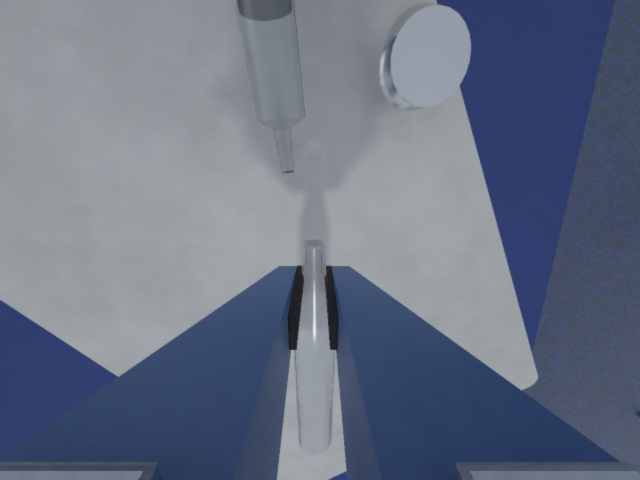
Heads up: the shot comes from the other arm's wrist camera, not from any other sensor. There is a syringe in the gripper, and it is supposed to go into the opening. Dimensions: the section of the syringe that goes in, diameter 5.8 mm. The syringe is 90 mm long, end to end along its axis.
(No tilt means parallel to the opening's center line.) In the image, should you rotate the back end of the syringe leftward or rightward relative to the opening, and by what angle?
Rightward, 5°
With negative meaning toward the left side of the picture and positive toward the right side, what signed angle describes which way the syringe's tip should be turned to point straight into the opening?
-5°
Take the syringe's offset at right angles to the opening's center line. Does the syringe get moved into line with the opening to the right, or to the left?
right
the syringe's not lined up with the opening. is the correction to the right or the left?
to the right
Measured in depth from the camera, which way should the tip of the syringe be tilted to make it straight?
Toward the camera
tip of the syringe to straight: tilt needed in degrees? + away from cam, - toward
-3°
